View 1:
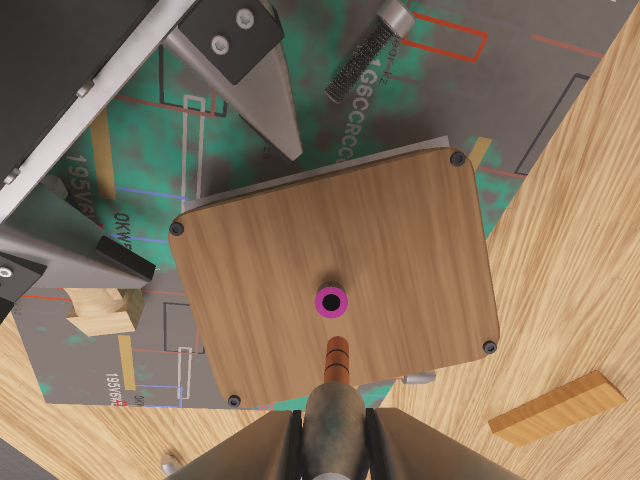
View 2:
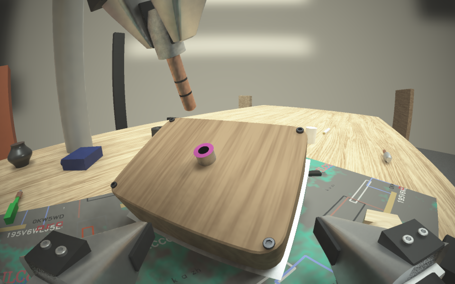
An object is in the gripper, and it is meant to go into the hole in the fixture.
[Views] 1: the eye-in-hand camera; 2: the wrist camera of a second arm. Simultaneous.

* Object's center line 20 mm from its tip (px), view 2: [178, 73]
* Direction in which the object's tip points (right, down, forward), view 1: [0.06, -0.19, 0.98]
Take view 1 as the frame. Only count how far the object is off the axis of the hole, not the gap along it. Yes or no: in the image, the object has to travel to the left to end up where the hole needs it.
Yes
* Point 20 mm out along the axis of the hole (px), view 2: [192, 121]
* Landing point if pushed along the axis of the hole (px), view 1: [336, 310]
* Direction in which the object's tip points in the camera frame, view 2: [0.19, 0.73, 0.66]
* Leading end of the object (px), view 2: [190, 108]
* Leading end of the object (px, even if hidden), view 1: [337, 344]
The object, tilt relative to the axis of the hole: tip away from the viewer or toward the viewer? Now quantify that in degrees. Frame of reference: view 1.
1.4° away
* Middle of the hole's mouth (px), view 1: [331, 302]
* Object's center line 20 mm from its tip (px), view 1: [336, 382]
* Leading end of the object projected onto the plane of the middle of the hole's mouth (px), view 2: [204, 145]
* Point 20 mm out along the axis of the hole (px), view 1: [331, 326]
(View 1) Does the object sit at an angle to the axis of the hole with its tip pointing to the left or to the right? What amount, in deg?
2.3° right
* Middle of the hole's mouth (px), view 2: [203, 150]
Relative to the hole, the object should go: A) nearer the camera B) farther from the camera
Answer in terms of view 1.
A
